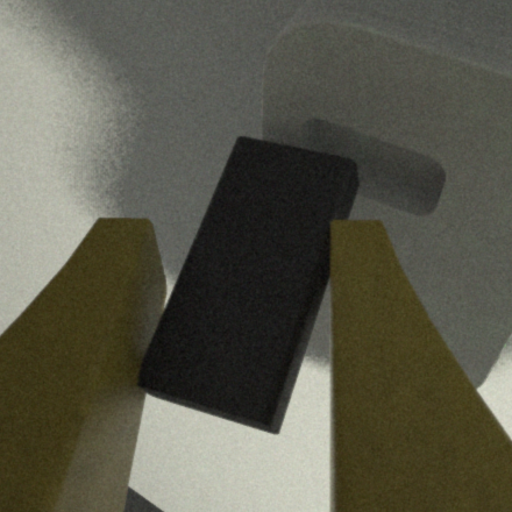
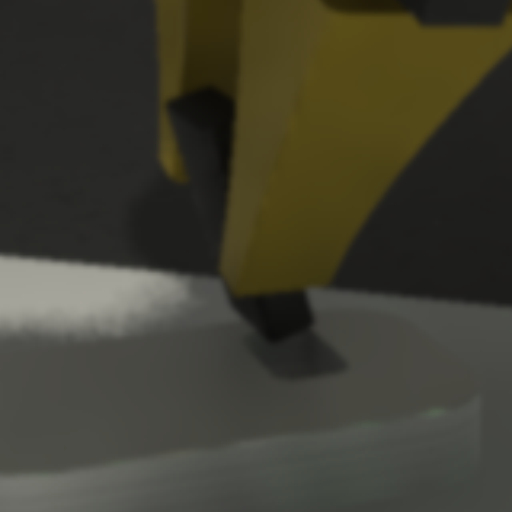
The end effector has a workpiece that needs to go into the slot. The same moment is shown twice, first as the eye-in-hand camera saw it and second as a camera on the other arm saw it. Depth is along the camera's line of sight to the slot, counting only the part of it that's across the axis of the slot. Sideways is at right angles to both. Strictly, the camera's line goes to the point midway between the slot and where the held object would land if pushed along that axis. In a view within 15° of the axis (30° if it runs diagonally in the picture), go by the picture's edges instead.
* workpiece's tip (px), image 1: (298, 161)
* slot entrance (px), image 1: (368, 168)
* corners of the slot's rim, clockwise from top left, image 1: (302, 112), (450, 164), (432, 221), (297, 172)
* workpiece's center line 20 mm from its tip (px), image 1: (251, 287)
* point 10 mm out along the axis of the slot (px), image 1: (343, 215)
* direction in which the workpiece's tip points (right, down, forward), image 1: [0.29, -0.87, 0.40]
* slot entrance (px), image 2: (293, 352)
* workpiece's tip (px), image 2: (271, 314)
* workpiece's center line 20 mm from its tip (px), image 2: (236, 203)
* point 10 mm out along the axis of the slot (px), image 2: (291, 289)
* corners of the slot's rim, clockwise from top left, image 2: (236, 334), (308, 324), (355, 371), (277, 382)
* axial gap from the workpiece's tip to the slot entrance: 3 mm
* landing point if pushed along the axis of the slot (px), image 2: (272, 332)
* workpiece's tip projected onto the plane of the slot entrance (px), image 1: (307, 148)
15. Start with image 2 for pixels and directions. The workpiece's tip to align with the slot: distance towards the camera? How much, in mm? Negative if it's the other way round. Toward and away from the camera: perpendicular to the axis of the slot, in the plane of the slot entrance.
9
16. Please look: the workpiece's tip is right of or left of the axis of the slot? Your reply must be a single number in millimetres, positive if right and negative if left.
-3
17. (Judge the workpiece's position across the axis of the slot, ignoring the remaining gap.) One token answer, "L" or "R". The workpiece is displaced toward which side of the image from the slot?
L
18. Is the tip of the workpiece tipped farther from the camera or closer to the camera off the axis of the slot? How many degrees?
11° farther
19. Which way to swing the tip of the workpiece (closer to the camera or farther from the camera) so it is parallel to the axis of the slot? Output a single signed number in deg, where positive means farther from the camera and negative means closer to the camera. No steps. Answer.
-11
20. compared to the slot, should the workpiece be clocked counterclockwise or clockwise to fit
clockwise
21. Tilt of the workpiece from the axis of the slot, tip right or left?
right
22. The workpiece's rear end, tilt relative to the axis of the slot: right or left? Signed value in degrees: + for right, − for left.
-14
